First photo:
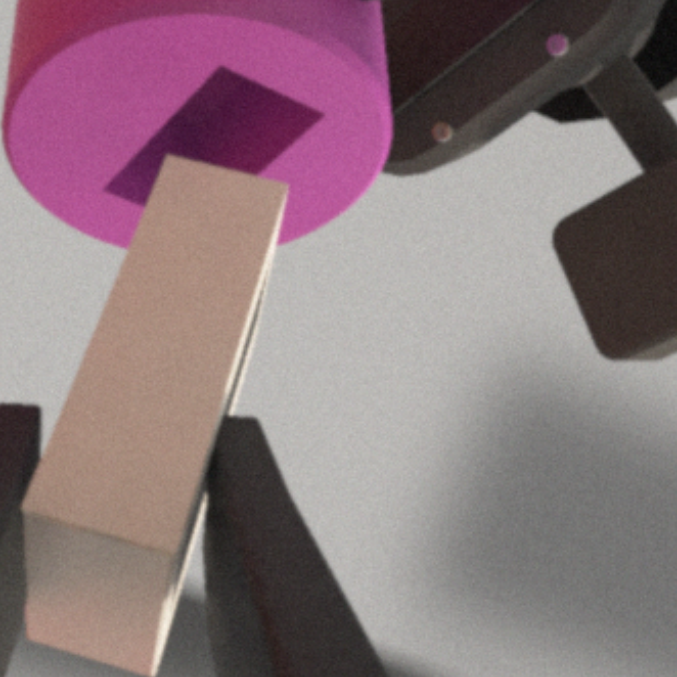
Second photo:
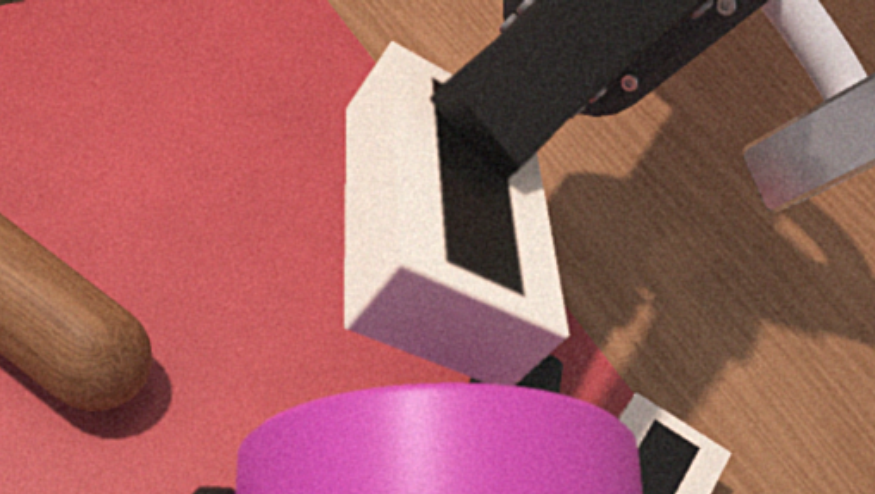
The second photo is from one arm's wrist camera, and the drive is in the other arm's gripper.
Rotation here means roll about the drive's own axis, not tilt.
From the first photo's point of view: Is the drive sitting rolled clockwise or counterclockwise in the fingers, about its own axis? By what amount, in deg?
clockwise, 1°
